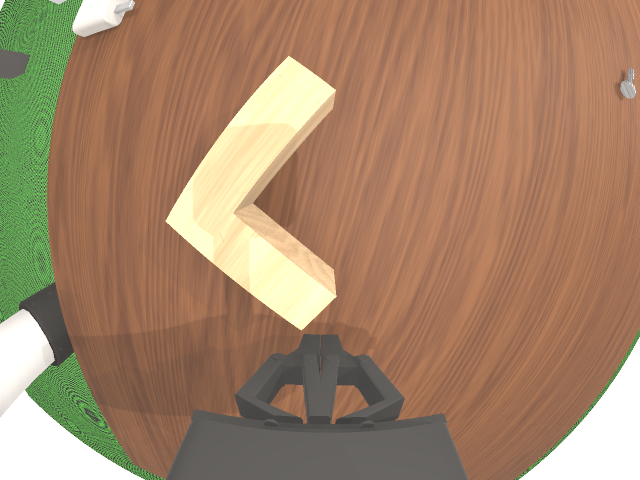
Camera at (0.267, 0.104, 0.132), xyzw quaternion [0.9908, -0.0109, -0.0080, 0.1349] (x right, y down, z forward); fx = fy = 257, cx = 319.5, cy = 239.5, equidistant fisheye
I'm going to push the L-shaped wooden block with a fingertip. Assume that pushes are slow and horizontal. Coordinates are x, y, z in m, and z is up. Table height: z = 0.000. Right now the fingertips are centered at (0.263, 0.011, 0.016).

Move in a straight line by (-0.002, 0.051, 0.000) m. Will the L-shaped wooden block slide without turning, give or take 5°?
No
